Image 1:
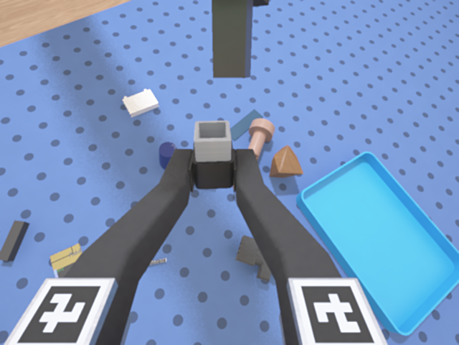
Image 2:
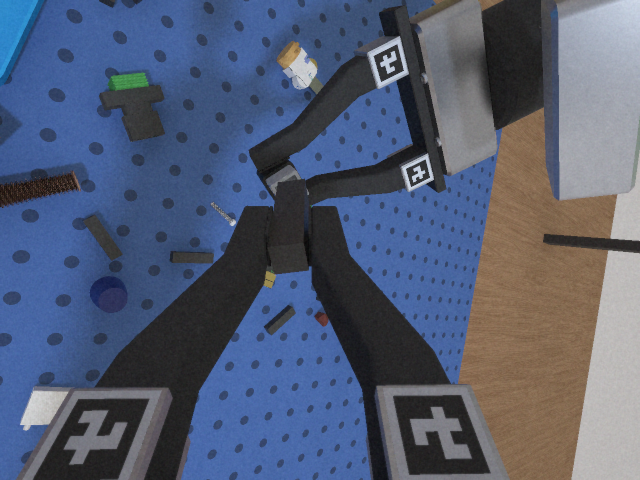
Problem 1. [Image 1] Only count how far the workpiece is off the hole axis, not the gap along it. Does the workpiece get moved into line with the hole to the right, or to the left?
left
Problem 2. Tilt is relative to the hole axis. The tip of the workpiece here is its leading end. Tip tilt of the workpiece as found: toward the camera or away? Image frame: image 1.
As found, the tip is tilted 21° toward the camera.
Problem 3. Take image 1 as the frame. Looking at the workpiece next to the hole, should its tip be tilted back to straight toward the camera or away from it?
Its tip should be tilted back away from the camera.
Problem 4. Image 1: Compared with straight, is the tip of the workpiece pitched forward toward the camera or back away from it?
The tip is pitched forward toward the camera.
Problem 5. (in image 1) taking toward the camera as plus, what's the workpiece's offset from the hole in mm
-1.3 mm
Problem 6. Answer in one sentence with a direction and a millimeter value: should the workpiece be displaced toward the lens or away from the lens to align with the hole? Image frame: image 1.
It should be displaced 1.3 mm toward the lens.
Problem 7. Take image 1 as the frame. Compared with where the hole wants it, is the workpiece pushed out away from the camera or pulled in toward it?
Pushed out
